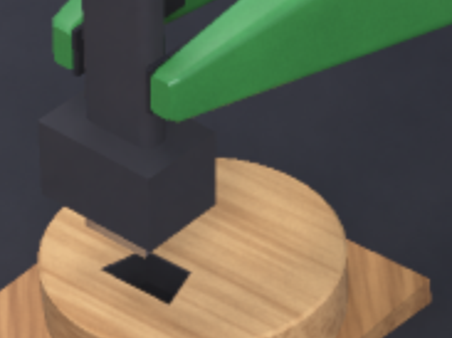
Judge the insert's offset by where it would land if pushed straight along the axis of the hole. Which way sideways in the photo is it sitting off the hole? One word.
left
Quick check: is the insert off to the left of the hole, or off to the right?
It's off to the left.
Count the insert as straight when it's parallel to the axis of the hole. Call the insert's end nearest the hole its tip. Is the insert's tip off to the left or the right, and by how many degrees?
The left, 3°
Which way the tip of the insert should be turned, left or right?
It should be turned to the right.
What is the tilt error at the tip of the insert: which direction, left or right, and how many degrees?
Left, 3°
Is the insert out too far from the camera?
Yes
